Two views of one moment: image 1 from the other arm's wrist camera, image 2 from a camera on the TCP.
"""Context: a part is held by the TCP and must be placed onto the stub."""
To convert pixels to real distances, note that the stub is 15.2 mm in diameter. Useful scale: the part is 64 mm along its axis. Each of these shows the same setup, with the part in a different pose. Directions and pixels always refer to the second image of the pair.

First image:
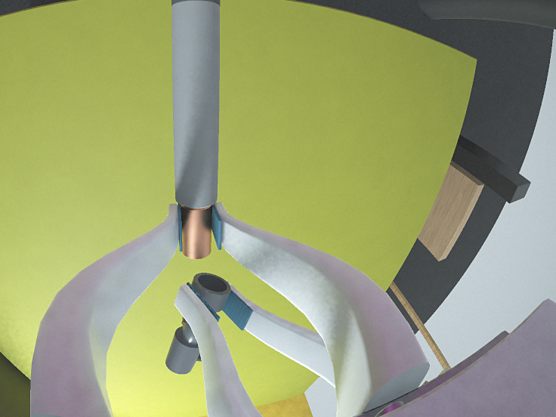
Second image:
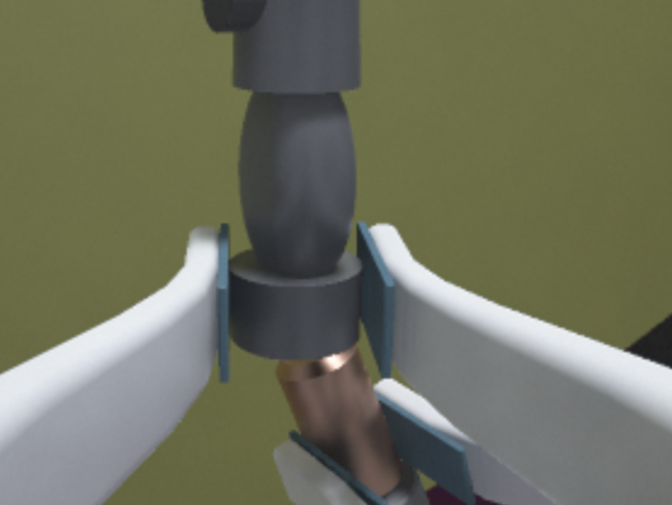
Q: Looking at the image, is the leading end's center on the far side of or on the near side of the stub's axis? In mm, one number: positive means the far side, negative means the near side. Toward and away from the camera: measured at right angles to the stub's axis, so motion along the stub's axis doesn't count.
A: -14.9
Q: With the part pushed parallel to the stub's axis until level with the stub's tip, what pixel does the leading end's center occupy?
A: (316, 387)

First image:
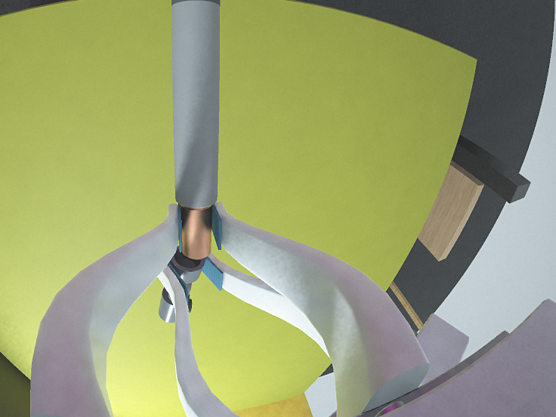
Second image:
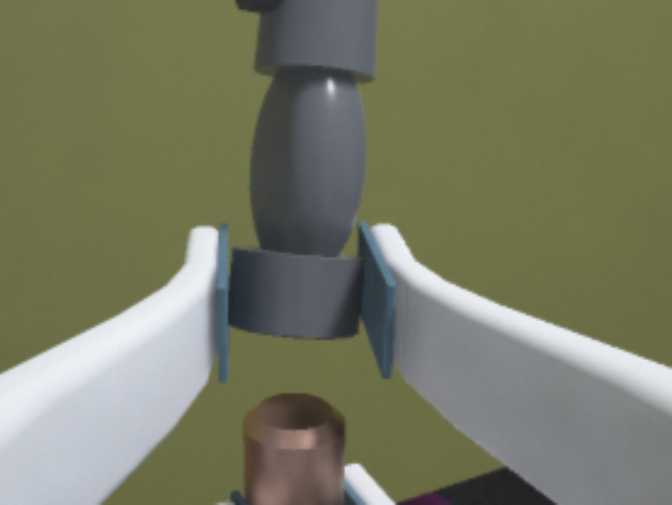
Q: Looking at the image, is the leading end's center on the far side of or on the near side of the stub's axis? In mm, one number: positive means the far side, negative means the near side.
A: 9.7
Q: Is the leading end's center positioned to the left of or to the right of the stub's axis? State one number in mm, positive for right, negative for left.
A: -0.4
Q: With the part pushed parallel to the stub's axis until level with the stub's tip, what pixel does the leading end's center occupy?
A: (292, 380)

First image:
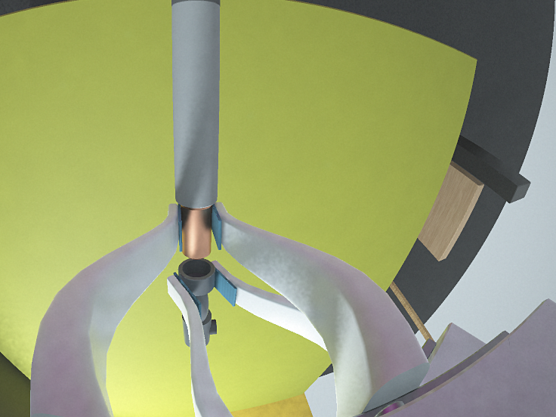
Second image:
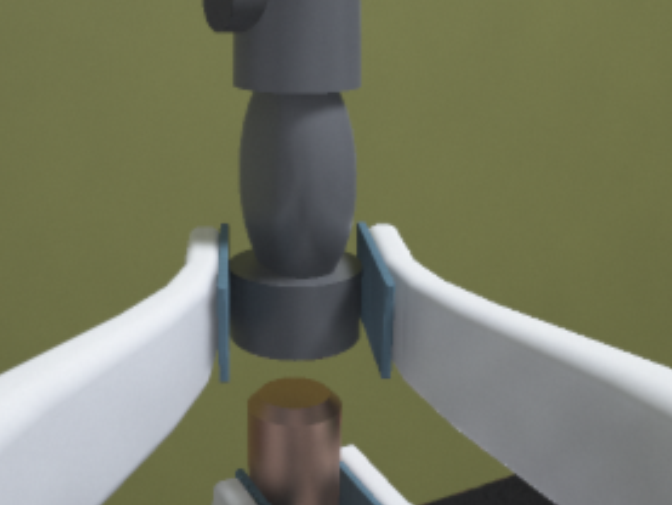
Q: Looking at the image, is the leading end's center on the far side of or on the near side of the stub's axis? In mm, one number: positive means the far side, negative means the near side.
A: 0.0
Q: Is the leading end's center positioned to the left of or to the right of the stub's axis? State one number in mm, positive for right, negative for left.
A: 0.0
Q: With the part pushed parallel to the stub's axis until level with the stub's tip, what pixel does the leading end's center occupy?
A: (294, 392)
